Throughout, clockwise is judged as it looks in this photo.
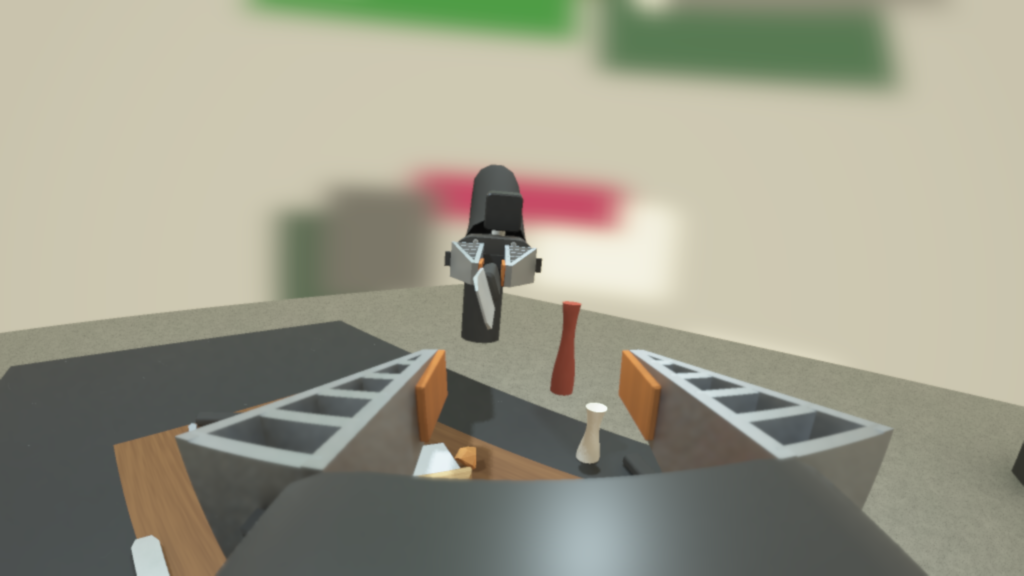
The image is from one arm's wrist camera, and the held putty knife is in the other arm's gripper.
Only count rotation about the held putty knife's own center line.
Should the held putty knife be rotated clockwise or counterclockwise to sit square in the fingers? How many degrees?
clockwise, 20°
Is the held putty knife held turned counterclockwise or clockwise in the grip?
counterclockwise
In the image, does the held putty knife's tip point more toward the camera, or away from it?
toward
